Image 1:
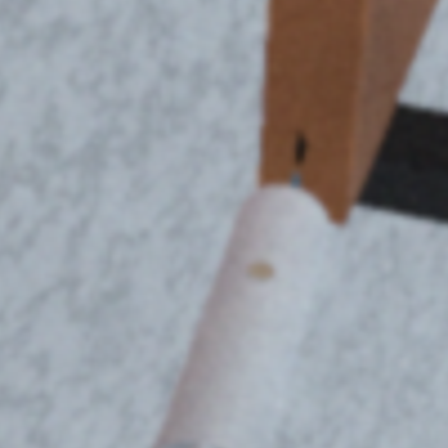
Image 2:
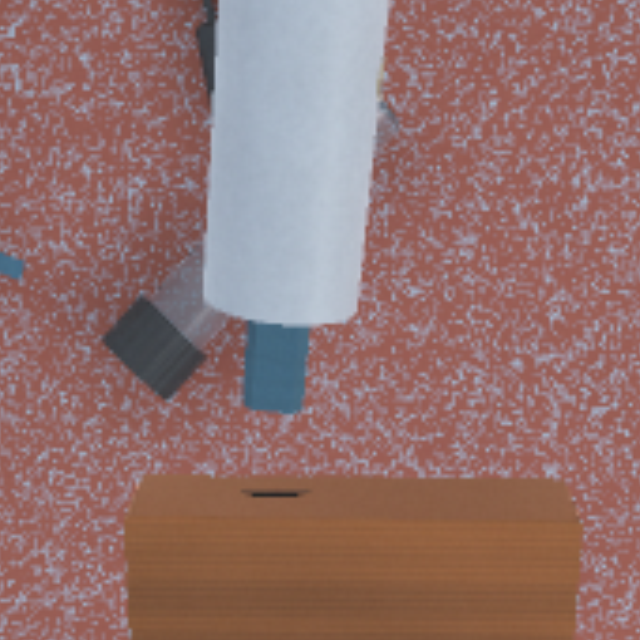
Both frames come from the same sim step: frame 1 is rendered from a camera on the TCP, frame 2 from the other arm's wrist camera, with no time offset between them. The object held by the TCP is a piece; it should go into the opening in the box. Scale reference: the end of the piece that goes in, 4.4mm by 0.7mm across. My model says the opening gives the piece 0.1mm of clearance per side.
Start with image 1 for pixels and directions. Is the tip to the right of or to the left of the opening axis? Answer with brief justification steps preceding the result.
Tip at (296, 186), opening at (301, 148)
Gap along the axis ≈ 6.5 mm
Pushed straight in, it lands at (312, 151)
Its miss has a component of 11.1 px to the right
Scale that way ≈ 8.93 px/mm
Offset = 11.1 / 8.93 = 1.2 mm
Answer: right
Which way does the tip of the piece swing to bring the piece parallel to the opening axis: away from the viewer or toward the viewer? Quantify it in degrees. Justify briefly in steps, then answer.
If it were straight, the piece would be seen about 42° from end-on
It's seen about 35° from end-on
Its back end leans 42 - 35 = 7° toward the viewer, so its tip points away from the viewer
Answer: toward, 7°
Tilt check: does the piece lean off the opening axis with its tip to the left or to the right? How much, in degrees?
left, 4°
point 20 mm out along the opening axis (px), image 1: (248, 262)
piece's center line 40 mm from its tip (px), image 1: (218, 427)
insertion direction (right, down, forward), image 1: [0.36, -0.63, 0.69]
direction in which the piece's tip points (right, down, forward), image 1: [0.27, -0.58, 0.77]
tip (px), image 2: (271, 410)
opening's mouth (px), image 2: (273, 494)
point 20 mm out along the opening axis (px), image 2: (270, 207)
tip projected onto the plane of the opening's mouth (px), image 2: (272, 499)
